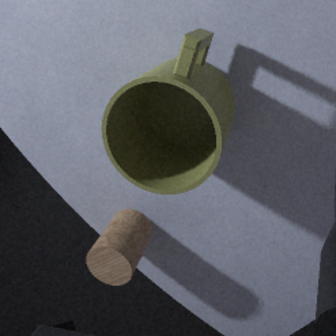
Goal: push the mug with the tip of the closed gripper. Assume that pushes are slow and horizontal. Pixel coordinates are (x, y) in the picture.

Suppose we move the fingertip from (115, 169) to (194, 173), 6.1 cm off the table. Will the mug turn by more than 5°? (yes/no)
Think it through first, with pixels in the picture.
In the picture, it goes mostly right.
The center of mass is at (179, 109). Projected to the push's height, it's at (172, 117).
The push's line passes below the center of mass.
Pushing right, below the center of mass, turns it counterclockwise.
Answer: yes
